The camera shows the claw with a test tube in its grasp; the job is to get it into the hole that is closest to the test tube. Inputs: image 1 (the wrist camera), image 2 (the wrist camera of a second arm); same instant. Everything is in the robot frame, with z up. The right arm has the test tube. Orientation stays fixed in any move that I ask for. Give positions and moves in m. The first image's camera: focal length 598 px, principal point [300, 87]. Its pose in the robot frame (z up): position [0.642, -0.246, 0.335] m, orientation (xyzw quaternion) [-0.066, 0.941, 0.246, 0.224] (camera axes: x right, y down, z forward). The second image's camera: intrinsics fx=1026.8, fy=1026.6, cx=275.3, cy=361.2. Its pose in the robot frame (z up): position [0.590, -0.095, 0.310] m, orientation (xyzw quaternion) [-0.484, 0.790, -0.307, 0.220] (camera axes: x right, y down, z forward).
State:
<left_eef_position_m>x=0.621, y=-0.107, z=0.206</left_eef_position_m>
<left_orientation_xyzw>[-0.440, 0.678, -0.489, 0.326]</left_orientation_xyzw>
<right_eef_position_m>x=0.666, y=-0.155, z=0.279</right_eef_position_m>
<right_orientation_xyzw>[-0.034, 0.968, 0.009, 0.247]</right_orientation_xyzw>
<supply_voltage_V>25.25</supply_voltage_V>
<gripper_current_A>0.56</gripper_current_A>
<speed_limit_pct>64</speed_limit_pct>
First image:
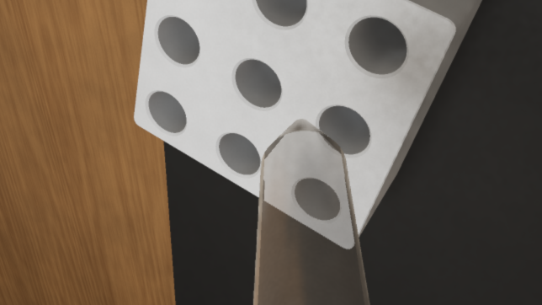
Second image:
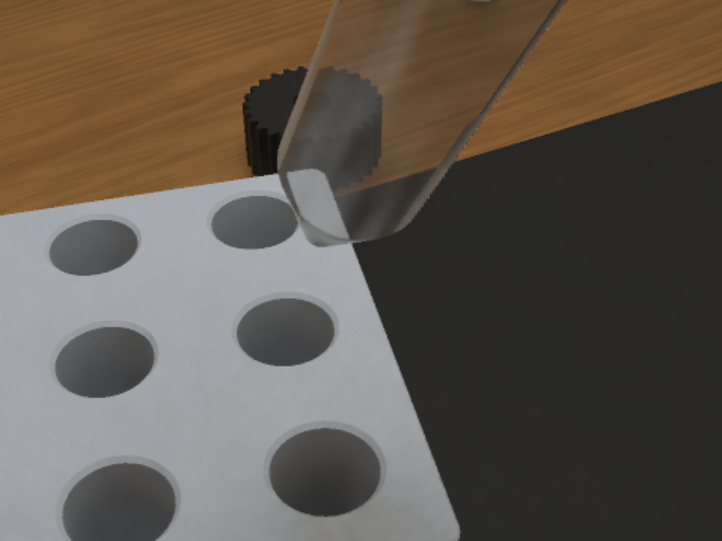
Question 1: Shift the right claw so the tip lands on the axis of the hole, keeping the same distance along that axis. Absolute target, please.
x=0.666, y=-0.155, z=0.279
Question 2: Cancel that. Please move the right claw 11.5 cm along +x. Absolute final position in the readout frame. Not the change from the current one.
x=0.781, y=-0.155, z=0.279
